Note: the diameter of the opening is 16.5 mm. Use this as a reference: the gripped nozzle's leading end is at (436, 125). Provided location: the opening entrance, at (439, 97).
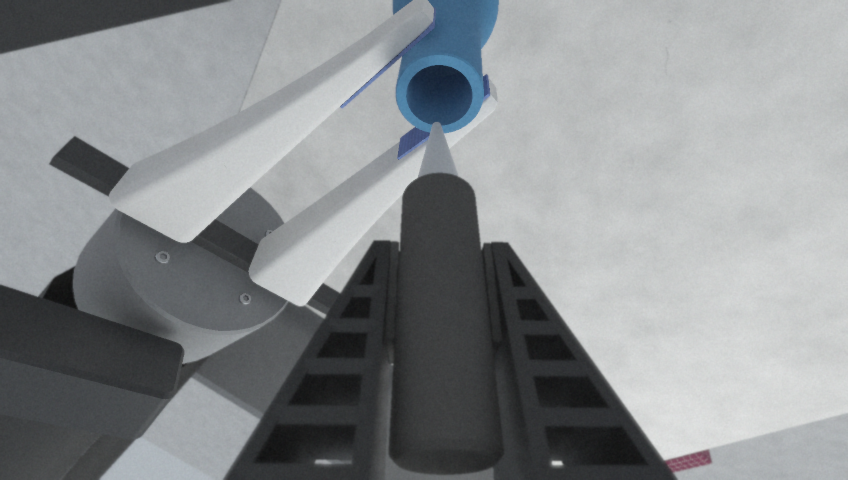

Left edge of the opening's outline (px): (406, 94)
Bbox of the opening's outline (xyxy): [406, 64, 472, 125]
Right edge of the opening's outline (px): (472, 99)
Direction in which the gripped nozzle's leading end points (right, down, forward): [0.00, -0.76, 0.65]
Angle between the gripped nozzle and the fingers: 5°
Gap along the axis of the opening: 5 mm
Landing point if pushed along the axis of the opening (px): (437, 114)
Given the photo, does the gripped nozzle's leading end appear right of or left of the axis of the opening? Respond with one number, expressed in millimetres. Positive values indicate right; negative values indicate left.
0
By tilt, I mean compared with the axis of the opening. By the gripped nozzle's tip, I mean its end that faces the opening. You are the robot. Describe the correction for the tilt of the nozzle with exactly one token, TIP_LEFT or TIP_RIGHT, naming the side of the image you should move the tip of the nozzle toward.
TIP_RIGHT
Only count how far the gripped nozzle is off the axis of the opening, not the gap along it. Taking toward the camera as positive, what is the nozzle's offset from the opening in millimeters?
-5 mm
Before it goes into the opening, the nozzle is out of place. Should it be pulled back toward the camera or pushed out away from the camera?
Pulled back
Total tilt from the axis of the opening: 3°
